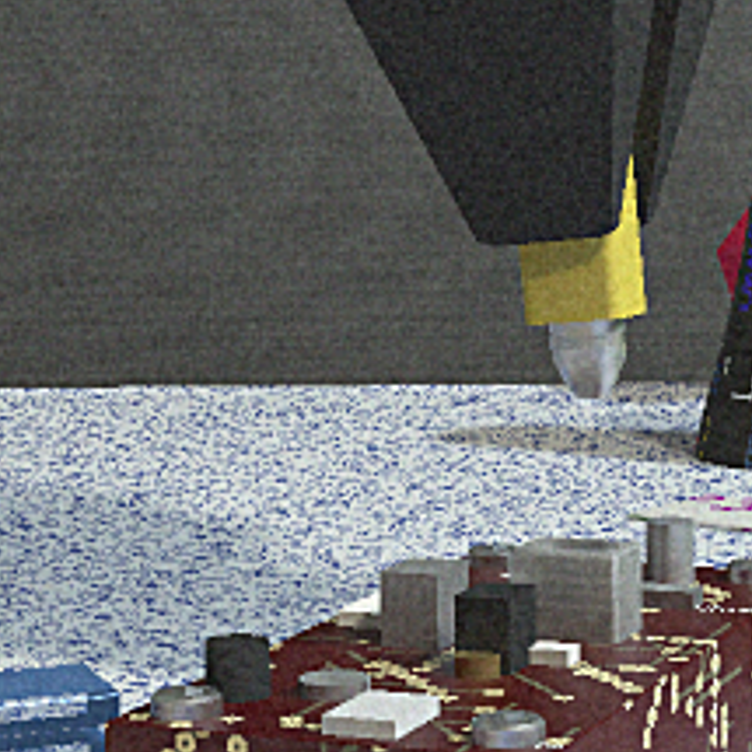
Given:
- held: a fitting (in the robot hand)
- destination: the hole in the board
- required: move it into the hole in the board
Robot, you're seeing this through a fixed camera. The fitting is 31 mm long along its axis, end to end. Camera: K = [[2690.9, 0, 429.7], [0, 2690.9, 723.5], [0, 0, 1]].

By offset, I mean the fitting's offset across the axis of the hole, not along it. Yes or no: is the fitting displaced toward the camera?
No
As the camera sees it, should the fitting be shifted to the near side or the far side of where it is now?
the near side
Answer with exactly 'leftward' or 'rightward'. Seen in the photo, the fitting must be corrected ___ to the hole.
leftward
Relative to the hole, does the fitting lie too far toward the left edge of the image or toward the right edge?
It lies too far toward the right edge.
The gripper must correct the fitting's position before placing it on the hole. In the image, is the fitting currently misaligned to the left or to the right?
To the right
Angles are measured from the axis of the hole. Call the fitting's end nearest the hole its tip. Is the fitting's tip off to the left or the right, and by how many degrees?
The right, 5°
